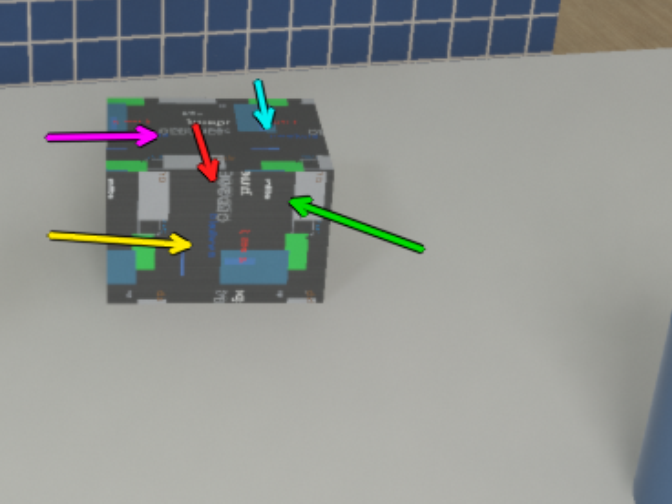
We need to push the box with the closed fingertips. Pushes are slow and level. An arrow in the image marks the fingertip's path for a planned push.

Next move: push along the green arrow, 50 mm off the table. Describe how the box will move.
It slides along with almost no turn.
